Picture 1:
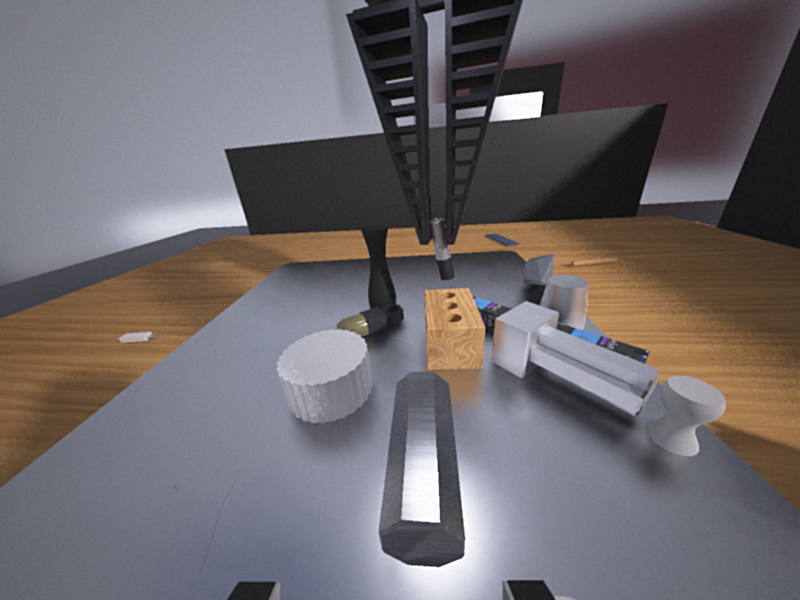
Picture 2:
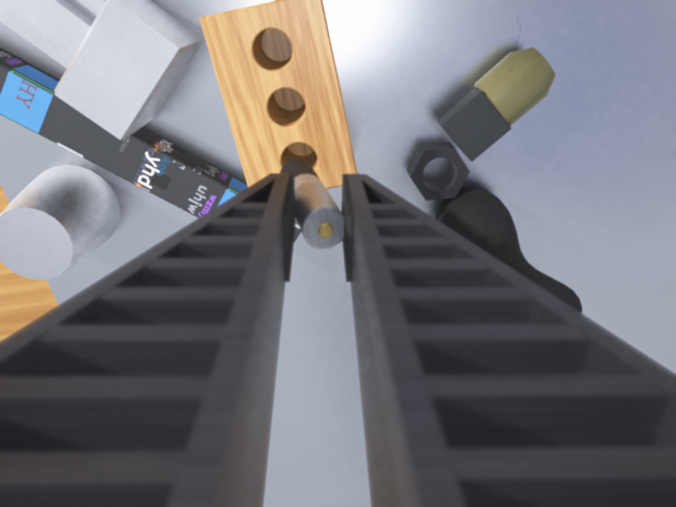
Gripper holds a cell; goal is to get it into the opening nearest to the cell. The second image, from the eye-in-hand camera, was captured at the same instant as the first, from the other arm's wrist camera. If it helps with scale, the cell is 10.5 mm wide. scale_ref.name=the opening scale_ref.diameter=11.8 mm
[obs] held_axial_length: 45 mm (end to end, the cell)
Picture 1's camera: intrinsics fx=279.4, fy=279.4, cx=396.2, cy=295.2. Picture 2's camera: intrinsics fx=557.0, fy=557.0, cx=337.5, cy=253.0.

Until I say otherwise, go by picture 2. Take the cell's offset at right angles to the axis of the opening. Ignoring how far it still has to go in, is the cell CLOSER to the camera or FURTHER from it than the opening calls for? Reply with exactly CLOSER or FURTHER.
FURTHER

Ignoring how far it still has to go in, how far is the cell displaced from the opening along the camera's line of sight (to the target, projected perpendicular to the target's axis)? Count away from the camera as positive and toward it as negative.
+0.7 mm

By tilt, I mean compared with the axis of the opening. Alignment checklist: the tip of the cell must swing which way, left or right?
right

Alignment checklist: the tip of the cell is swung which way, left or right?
left

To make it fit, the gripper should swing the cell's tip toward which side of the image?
Right

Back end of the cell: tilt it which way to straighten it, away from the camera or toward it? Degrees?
Away from the camera, 1.7°
